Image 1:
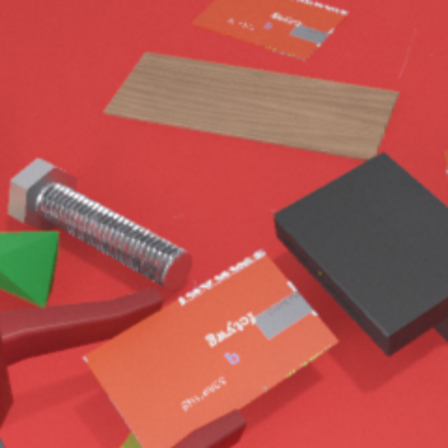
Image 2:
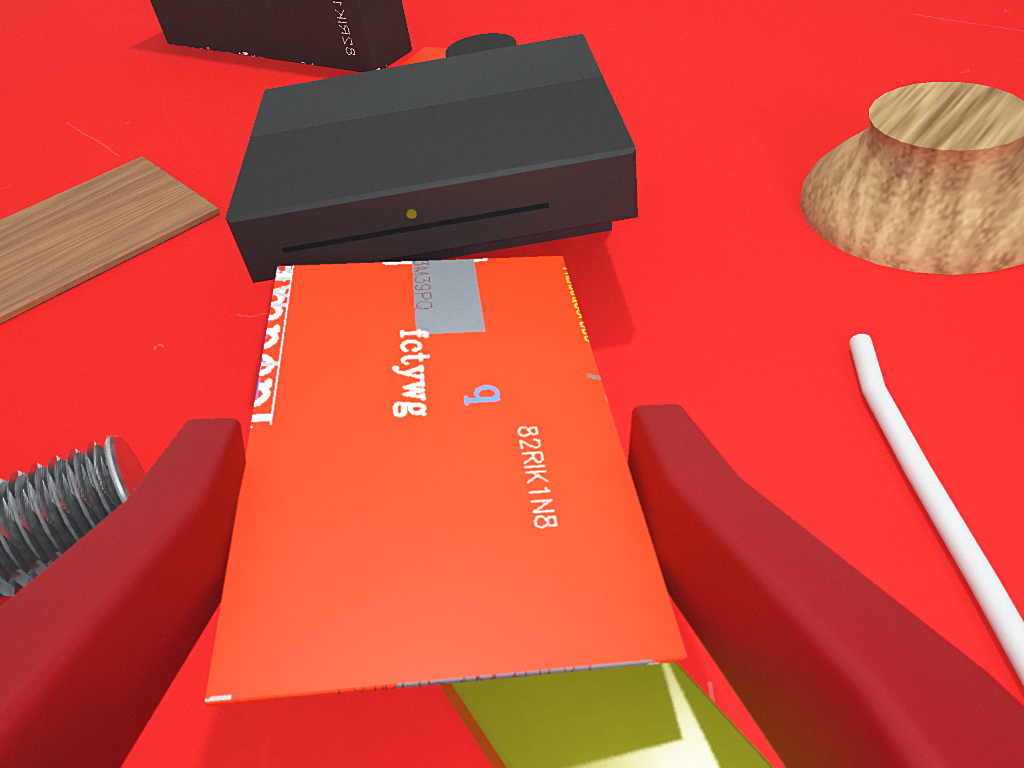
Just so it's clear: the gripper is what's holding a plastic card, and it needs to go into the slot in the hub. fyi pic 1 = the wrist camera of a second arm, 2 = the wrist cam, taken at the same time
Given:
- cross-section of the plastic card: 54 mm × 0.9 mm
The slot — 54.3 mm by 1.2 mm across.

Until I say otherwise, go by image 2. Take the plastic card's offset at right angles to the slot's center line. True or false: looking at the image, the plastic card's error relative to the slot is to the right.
True
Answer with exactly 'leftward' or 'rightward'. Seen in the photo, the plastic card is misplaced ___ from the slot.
rightward
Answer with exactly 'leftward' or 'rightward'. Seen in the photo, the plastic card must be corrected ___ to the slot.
leftward
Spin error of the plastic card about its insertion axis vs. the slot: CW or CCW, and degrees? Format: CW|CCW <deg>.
CW 10
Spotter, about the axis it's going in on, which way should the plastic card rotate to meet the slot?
Counterclockwise
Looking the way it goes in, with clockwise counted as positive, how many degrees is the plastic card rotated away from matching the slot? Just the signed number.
+10
